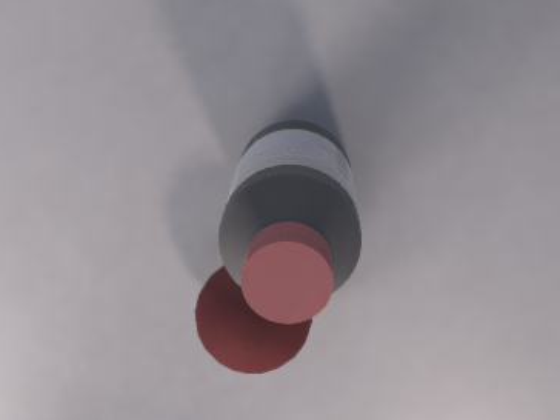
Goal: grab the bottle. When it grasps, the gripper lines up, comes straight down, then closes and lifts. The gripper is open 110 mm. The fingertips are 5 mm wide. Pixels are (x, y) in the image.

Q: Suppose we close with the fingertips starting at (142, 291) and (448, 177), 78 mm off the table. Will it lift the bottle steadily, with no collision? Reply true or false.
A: true
